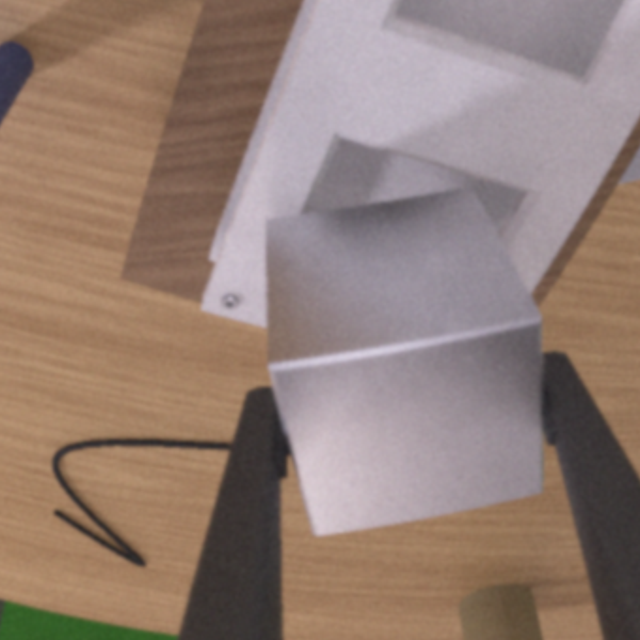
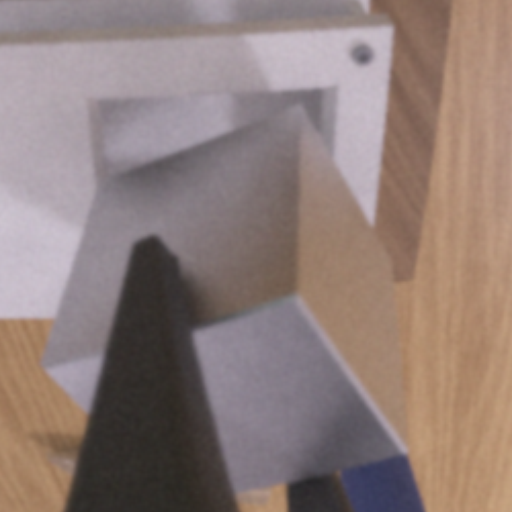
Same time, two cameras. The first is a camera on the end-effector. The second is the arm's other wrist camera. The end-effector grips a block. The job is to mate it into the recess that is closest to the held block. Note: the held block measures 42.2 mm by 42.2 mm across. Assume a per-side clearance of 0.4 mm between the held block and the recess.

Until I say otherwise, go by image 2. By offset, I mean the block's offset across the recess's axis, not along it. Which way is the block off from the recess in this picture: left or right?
right
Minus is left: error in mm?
5.6 mm
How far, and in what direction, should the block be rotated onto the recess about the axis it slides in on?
28 degrees clockwise
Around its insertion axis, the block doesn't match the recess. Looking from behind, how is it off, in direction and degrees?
Counter-clockwise by 28°
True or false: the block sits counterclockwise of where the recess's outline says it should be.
True.
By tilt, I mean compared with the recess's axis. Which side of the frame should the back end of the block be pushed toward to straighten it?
Right
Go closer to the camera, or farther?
Closer.
